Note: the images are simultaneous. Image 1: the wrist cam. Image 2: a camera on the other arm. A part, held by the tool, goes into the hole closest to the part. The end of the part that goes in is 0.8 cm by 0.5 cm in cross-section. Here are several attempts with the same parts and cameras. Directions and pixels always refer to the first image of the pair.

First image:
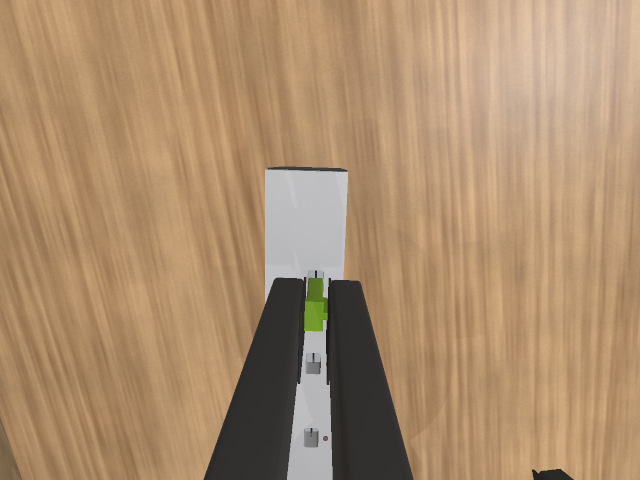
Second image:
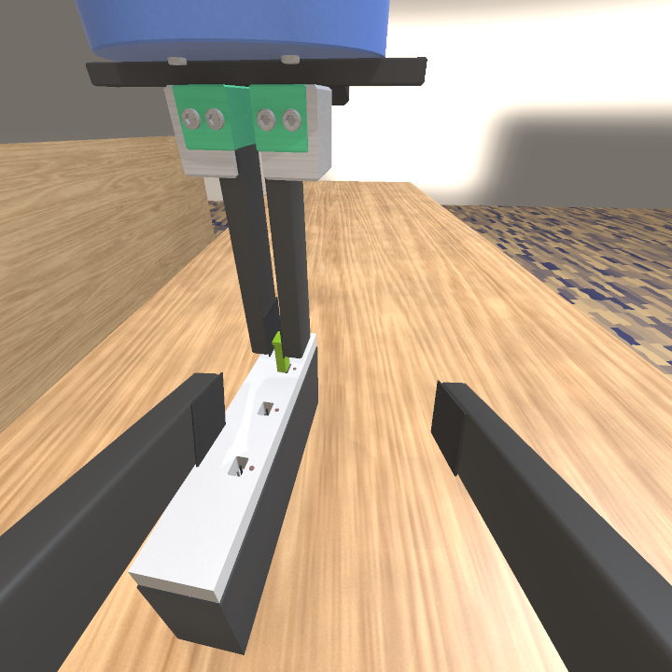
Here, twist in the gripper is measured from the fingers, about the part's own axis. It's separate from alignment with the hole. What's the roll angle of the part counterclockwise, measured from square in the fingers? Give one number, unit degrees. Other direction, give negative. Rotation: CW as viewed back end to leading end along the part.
0
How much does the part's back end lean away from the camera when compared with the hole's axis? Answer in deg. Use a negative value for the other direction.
3
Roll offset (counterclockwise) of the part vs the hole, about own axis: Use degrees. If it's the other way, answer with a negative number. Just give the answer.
0
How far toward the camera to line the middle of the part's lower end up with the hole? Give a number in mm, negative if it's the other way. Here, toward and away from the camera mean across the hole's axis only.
1.8
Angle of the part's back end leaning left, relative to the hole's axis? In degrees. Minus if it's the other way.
0
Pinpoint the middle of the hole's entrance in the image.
(315,281)
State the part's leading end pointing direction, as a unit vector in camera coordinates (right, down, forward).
[0.01, -0.26, 0.97]

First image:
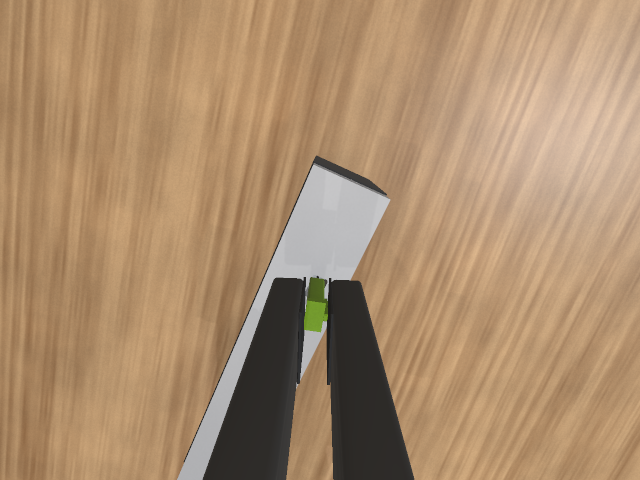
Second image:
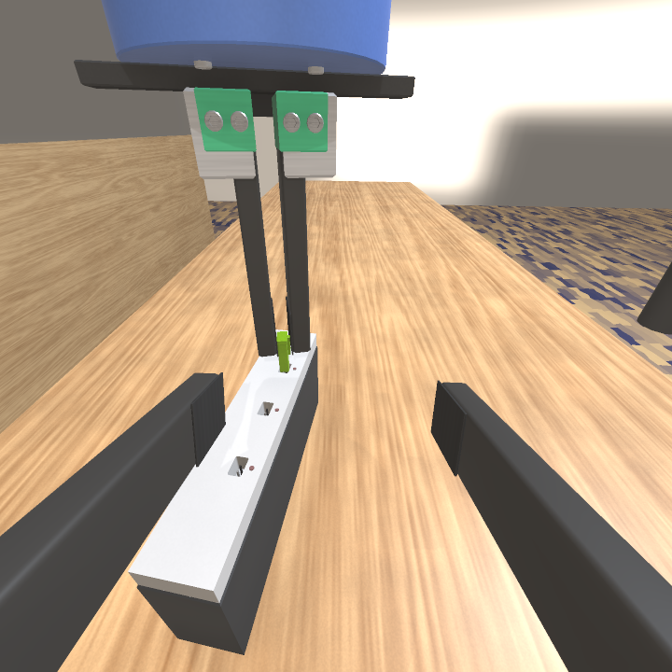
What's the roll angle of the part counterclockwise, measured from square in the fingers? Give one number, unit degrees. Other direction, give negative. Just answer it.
-7
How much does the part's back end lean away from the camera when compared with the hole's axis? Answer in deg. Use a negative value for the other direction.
0
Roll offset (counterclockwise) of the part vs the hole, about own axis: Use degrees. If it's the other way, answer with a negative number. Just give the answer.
15
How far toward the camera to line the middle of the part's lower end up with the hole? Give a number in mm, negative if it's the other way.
0.1
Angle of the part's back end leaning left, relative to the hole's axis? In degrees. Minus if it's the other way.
0
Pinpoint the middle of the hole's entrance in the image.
(315,287)
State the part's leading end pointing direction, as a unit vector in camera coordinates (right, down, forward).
[0.01, -0.26, 0.97]

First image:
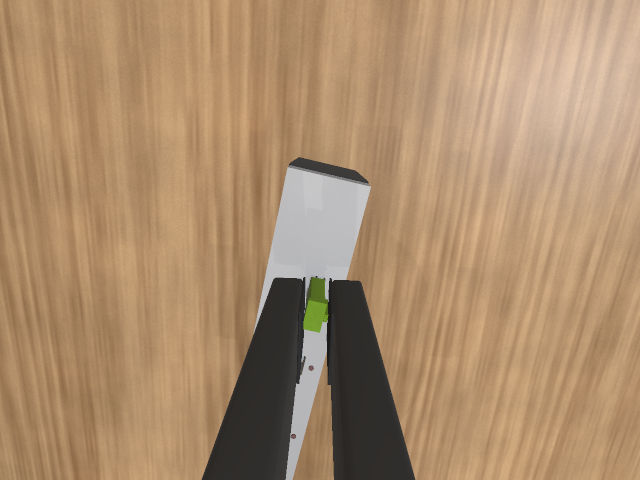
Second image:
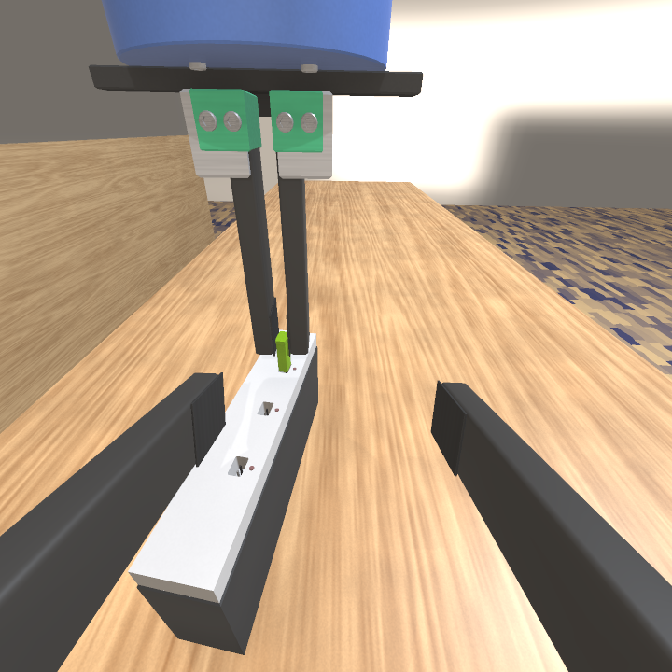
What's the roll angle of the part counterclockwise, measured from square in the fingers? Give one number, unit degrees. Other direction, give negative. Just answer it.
-11
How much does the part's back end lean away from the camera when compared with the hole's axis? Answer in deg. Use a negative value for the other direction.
0
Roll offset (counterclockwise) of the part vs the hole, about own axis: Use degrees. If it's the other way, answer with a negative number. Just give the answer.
0
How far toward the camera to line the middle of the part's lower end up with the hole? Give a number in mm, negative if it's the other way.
0.2
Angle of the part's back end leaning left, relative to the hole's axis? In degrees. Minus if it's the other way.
0
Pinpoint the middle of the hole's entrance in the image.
(315,287)
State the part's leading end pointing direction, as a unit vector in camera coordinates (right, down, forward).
[0.00, -0.26, 0.97]

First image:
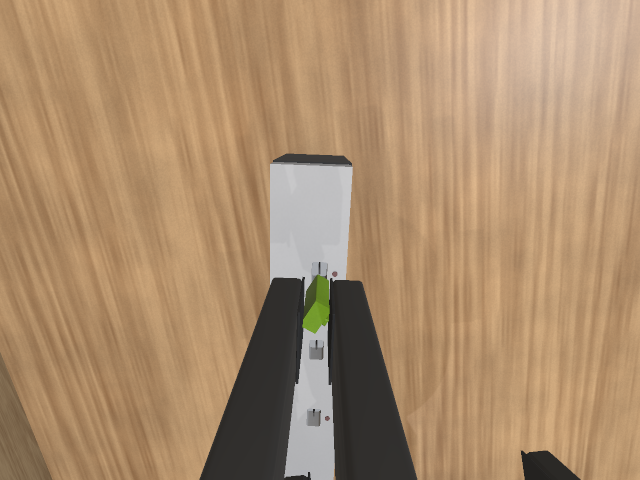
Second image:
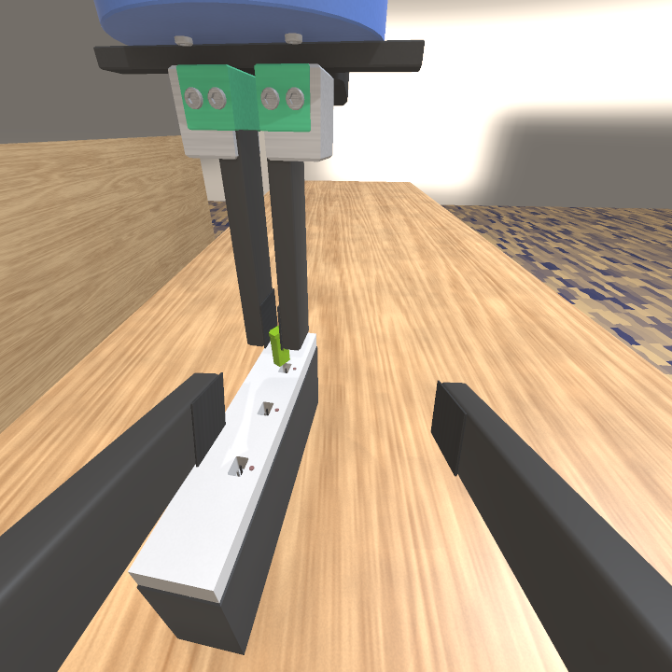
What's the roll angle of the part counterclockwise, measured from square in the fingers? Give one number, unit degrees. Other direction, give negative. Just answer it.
-29
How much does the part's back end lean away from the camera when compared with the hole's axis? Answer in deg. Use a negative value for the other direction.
3
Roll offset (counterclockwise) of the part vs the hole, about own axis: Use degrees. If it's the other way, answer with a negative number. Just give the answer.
-29
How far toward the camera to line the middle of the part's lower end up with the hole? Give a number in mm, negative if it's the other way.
2.3
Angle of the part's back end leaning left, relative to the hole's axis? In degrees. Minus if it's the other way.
1
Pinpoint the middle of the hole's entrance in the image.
(319,273)
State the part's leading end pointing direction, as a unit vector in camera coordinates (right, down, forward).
[0.02, -0.32, 0.95]
